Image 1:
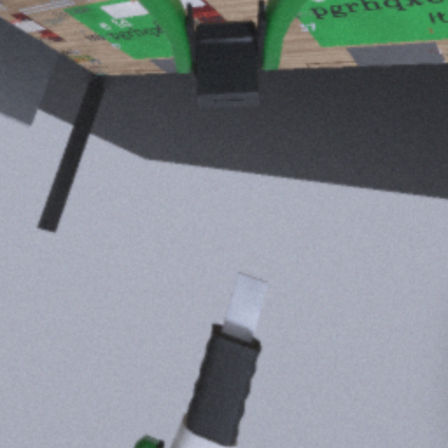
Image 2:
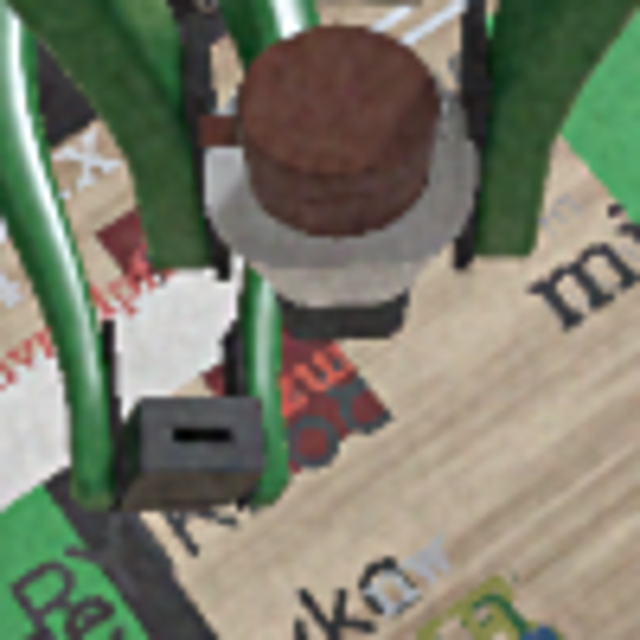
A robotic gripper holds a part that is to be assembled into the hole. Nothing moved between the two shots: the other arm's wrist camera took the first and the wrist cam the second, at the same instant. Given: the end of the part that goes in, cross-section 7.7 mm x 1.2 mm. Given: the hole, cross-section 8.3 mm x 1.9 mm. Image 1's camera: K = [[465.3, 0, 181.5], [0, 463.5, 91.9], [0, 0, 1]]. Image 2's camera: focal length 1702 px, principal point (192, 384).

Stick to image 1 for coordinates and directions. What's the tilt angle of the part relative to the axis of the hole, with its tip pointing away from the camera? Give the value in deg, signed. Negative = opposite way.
-9

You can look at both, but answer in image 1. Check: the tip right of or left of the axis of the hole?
Right

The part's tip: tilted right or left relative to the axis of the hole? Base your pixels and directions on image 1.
Right

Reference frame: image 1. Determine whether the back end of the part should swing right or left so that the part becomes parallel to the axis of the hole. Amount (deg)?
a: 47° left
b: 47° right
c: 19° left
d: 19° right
d
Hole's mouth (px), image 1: (228, 101)
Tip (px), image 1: (253, 277)
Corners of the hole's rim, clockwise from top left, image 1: (214, 100), (242, 99), (242, 101), (214, 102)
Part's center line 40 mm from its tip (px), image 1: (206, 440)
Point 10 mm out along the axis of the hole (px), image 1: (229, 134)
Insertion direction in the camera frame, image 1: [0.00, -0.94, 0.33]
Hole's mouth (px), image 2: (203, 434)
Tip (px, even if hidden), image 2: (343, 317)
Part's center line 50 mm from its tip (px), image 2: (340, 216)
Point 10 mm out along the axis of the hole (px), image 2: (220, 414)
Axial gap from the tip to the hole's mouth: 48 mm
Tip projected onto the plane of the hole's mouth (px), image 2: (236, 431)
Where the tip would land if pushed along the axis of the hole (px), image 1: (244, 100)

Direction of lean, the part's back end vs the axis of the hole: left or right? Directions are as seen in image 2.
Left
